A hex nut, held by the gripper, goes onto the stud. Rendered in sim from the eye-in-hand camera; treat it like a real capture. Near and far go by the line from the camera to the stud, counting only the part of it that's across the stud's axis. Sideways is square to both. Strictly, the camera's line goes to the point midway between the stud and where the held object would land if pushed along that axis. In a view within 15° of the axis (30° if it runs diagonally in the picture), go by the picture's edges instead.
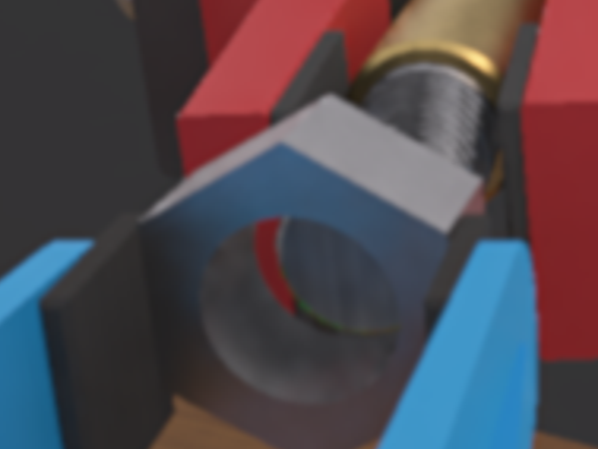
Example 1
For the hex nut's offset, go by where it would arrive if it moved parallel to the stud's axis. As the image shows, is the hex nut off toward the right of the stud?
No
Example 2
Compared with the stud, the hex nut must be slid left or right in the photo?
Right
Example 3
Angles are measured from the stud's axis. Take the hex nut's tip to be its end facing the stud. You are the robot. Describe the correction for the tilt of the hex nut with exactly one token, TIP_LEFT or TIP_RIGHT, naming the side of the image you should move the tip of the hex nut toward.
TIP_LEFT
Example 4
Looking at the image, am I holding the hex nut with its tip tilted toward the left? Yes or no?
No
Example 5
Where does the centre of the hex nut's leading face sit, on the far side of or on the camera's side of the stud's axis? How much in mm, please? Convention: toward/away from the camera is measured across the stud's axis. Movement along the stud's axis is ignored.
0.2 mm to the camera's side
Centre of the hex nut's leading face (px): (346, 253)
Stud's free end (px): (361, 257)
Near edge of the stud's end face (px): (400, 189)
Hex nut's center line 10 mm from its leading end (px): (300, 311)
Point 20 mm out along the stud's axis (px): (290, 385)
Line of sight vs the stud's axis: 25 deg
